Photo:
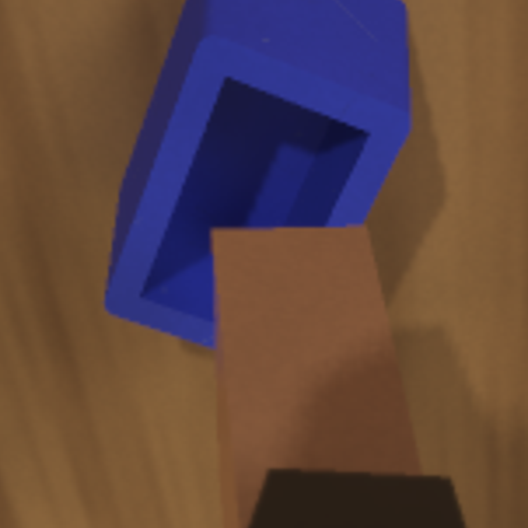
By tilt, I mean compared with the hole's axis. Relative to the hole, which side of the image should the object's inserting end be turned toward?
Right
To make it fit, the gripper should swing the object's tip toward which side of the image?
Right
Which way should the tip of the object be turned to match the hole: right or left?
Right
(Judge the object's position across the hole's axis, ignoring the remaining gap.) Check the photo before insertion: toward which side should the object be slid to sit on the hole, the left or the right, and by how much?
The left, 4.2 mm
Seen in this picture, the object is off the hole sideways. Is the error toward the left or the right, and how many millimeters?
Toward the right, 4.2 mm
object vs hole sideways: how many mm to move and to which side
4.2 mm, left
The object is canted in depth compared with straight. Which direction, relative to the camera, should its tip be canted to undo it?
Toward the camera
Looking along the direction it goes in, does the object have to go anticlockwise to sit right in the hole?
No
